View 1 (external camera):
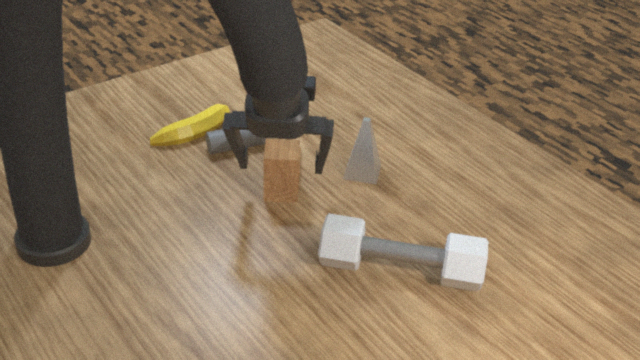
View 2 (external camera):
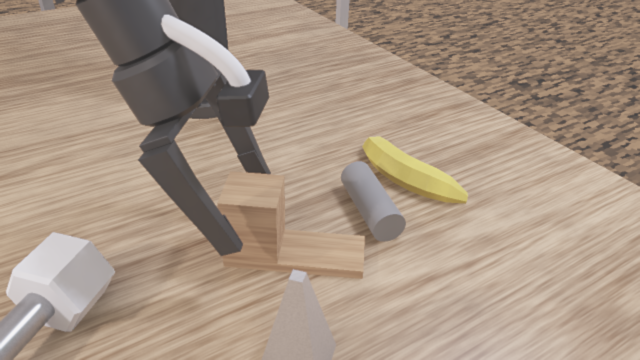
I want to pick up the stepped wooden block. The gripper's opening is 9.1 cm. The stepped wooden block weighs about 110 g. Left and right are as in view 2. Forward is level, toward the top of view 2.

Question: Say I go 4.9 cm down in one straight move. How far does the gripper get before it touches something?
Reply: About 4.4 cm
